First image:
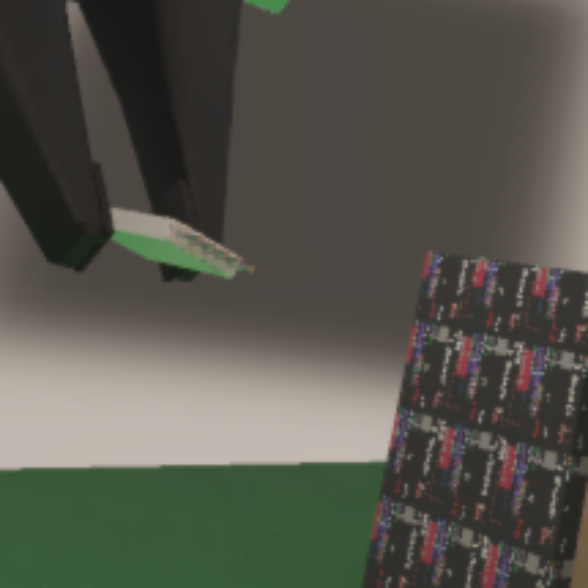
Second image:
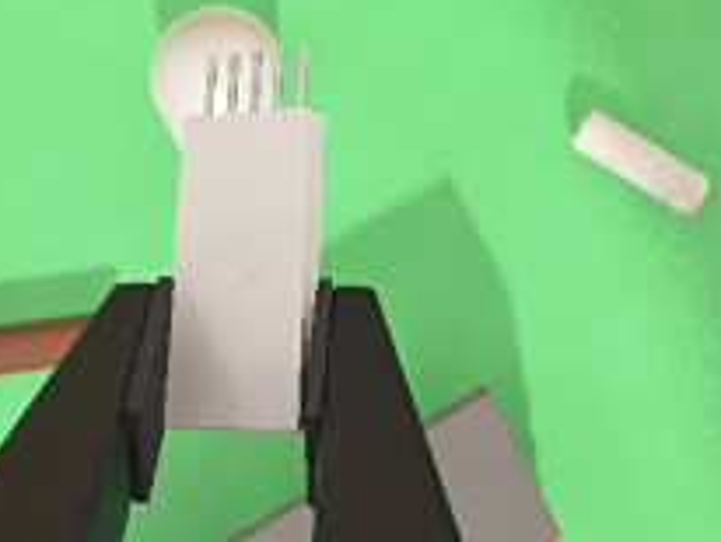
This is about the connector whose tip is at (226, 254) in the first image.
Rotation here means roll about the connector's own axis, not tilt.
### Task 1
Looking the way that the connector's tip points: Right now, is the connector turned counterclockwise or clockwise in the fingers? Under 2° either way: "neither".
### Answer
Counterclockwise
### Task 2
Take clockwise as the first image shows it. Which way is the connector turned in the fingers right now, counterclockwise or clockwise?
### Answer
Clockwise
